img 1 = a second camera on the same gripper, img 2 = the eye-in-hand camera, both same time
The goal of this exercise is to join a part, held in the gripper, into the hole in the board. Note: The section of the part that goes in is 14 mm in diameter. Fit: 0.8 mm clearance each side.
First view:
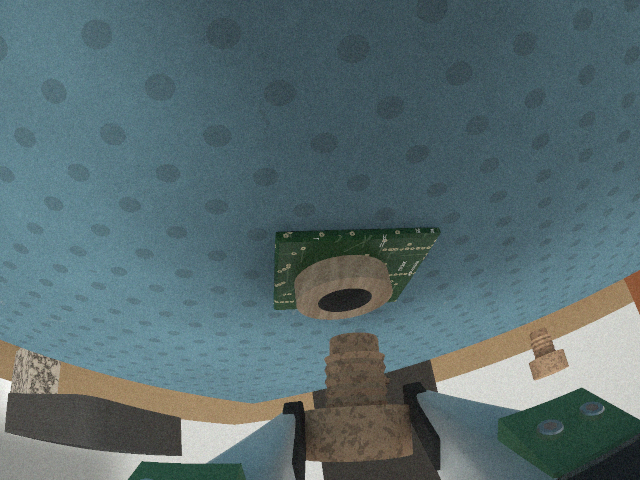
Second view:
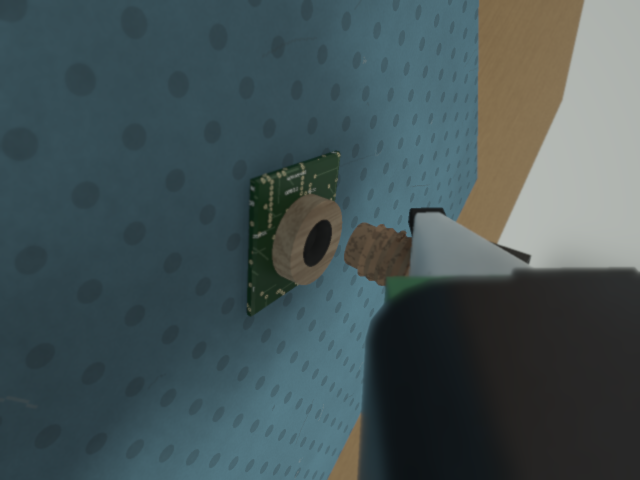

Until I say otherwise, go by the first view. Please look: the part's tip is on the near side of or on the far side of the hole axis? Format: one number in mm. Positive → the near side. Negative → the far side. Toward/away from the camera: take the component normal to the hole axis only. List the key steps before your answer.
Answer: The first view: tip at (353, 339), hole at (345, 300)
The second view: tip at (355, 242), hole at (318, 243)
Let g be the gap along the axis, d the offset away from the first view's camera, and s the offset to the right in the first view
s ≈ 0.5 mm
In the first view it looks 11.3 mm out along the axis: 0.91 g + 0.4 d = 11.3
In the second view it looks -4.4 mm across the axis (down is positive): -0.72 d - 0.69 s = -4.4
Solving: g = 9.9 mm, d = 5.6 mm
=> -5.6
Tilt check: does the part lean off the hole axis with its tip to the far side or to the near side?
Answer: near side
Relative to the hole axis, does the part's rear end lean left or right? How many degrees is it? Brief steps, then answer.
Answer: Tip at (353, 339)
30 mm back along its center line: (358, 443)
If it were straight, that would be at (371, 442)
The difference has a component of 12.7 px left
At about 3.81 px/mm, that's 12.7 / 3.81 = 3.3 mm
Its rear end leans asin(3.3 / 30) = 6° that way, so its tip points right
=> 6° left
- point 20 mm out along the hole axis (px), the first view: (356, 368)
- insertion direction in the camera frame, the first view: [-0.13, -0.81, 0.57]
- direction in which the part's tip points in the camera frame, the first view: [-0.02, -0.85, 0.53]
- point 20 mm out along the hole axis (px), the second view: (375, 266)
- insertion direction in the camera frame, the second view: [-0.82, -0.32, 0.47]
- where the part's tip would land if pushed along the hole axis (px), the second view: (328, 232)
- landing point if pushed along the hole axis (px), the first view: (348, 308)
